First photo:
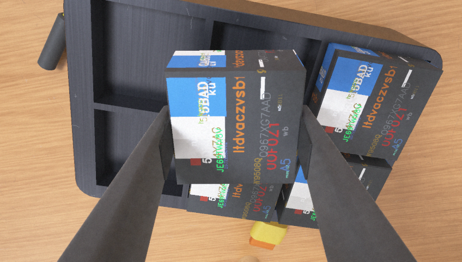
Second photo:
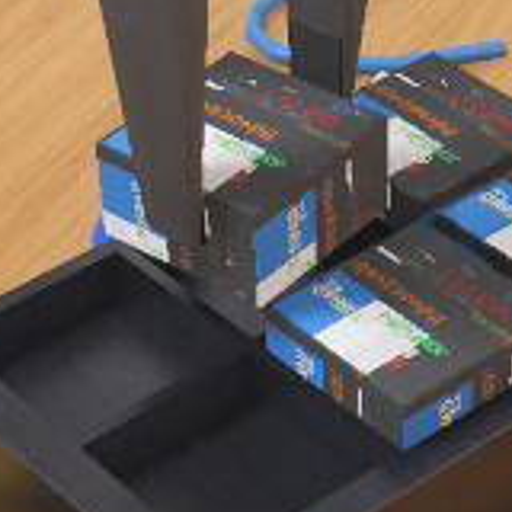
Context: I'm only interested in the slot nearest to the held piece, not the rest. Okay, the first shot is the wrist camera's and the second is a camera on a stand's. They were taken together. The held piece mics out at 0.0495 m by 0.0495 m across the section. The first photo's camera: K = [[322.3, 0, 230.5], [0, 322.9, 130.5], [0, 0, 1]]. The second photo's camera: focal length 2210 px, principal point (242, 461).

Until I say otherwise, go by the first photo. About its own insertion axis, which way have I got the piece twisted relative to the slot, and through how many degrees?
Counterclockwise, through 11 degrees.
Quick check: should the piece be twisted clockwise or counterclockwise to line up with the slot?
clockwise
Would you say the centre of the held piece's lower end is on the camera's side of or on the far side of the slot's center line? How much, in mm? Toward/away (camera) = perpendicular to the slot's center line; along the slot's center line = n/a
3 mm to the far side
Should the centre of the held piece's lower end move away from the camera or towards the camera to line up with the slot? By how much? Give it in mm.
3 mm towards
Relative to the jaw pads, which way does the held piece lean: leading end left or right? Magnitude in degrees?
1 degree left
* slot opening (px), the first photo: (256, 82)
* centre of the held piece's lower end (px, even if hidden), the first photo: (234, 103)
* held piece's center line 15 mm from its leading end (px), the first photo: (235, 118)
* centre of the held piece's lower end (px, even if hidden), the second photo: (247, 221)
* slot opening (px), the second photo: (267, 248)
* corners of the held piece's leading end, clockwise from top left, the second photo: (109, 234), (236, 143), (385, 209), (259, 307)
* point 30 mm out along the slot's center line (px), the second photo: (262, 150)
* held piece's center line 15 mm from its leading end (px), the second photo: (244, 171)
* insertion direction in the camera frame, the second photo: [0.05, 0.74, 0.67]
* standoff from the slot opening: 17 mm
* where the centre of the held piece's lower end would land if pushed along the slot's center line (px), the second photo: (251, 275)
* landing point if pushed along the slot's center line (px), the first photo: (234, 89)
